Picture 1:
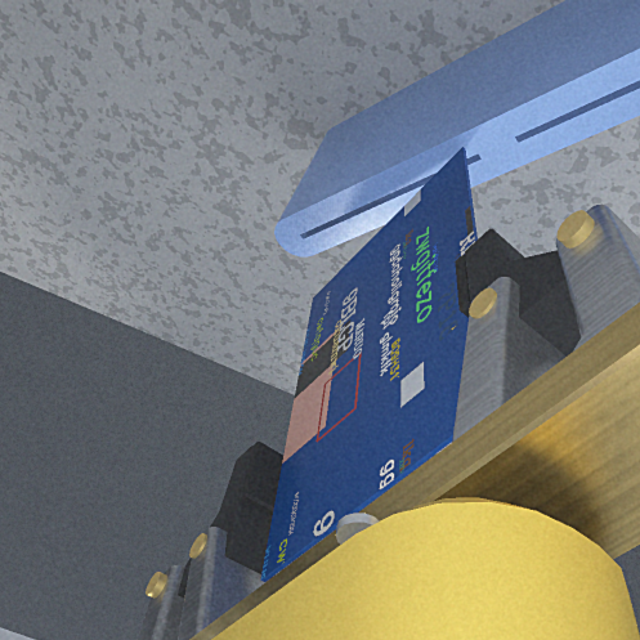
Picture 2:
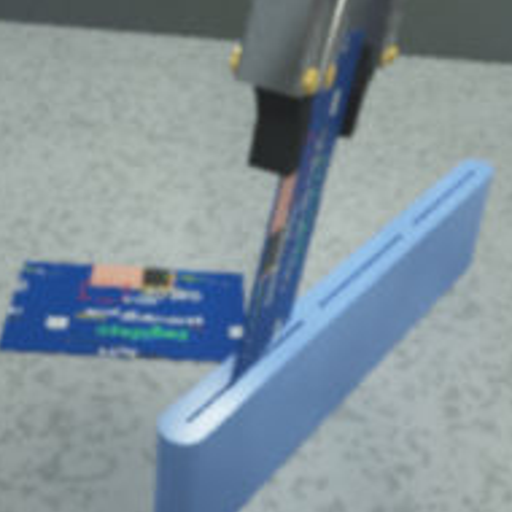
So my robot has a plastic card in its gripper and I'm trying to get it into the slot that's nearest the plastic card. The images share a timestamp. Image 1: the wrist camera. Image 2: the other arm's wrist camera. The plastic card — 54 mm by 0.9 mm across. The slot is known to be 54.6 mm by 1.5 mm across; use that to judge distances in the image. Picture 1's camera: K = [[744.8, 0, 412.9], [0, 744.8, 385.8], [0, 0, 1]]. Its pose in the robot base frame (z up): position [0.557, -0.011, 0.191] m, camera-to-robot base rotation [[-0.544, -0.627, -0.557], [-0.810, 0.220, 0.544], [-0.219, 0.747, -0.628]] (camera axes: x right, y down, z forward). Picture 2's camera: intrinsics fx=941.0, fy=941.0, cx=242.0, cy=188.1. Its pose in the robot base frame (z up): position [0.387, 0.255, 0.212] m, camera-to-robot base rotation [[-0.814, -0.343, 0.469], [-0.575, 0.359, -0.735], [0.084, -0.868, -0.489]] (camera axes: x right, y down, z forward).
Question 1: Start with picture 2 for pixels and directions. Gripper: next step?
Tilt the plastic card's tail end 6.9° left and 14.5° towards the camera, pivoting on its tip. Turn it 14.5° clockwise, as seen from its tail end. Move the plastic card 2.8 mm left and 1.5 mm away from the camera. Then guide it straight in.
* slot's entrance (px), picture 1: [383, 200]
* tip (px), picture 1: [383, 228]
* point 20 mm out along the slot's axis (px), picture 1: [361, 252]
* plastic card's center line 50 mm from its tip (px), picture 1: [375, 356]
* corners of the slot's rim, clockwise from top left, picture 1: [301, 233], [475, 155], [478, 160], [305, 238]
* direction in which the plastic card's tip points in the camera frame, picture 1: [0.00, -0.64, 0.76]
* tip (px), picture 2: [262, 351]
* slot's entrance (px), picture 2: [249, 367]
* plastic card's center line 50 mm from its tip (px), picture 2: [307, 173]
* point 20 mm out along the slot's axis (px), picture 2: [256, 308]
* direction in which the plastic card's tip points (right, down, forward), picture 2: [-0.22, 0.94, 0.26]
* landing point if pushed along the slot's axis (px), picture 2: [259, 372]
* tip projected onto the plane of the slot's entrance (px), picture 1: [391, 209]
